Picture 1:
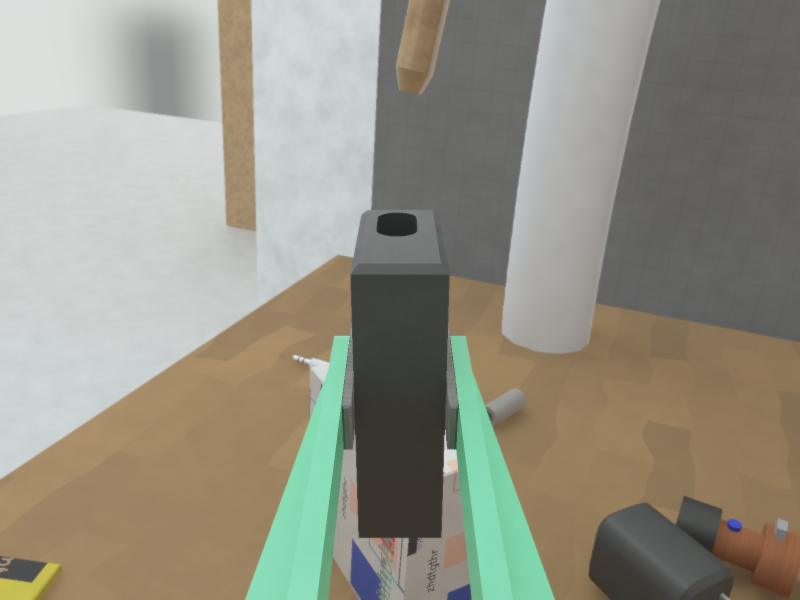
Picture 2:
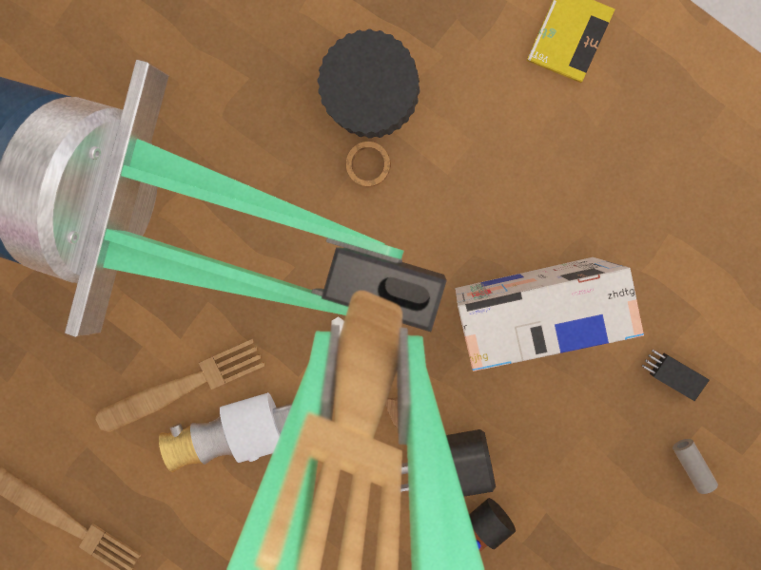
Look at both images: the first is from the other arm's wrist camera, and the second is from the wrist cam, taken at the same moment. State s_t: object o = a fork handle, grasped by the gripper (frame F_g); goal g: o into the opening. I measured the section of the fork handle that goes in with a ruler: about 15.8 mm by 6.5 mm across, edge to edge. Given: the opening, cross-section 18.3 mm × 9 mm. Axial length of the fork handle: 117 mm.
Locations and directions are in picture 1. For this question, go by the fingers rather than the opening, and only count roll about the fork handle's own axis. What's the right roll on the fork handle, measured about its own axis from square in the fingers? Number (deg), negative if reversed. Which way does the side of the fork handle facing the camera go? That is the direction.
-21
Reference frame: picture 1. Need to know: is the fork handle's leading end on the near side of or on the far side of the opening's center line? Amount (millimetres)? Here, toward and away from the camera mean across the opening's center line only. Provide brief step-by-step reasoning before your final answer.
Leading end at (410, 92), opening at (397, 223)
Gap along the axis ≈ 28.9 mm
Pushed straight in, it lands at (409, 231)
Its miss has a component of 7.9 px to the near side
Scale that way ≈ 1.36 px/mm
Offset = 7.9 / 1.36 = 5.8 mm
Answer: 5.8 mm to the near side
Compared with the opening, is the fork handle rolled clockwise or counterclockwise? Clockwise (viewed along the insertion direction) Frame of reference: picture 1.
Clockwise
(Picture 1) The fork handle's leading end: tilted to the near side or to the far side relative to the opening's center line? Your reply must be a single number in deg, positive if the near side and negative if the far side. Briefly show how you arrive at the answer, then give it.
If it were straight, the fork handle would be seen about 84° from end-on
It's seen about 90° from end-on
Its tail end leans 90 - 84 = 6° to the far side, so its leading end points to the near side
Answer: 6
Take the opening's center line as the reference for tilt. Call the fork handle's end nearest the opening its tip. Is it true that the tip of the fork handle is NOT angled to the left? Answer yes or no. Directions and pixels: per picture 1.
no
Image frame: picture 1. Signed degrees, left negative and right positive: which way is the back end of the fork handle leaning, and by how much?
+12°
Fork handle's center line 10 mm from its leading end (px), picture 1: (421, 39)
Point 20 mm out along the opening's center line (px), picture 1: (396, 132)
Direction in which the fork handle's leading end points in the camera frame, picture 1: [-0.22, 0.93, 0.30]
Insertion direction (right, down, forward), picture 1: [0.00, 0.92, 0.40]
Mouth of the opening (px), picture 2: (403, 294)
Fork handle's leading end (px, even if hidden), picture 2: (377, 303)
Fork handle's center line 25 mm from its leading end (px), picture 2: (372, 332)
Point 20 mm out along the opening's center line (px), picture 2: (400, 298)
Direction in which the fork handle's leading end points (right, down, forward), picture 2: [0.05, -0.28, 0.96]
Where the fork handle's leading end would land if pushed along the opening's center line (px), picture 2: (385, 296)
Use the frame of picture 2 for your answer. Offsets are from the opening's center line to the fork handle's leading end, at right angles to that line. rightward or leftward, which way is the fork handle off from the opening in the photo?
leftward
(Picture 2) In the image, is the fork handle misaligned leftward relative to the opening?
Yes
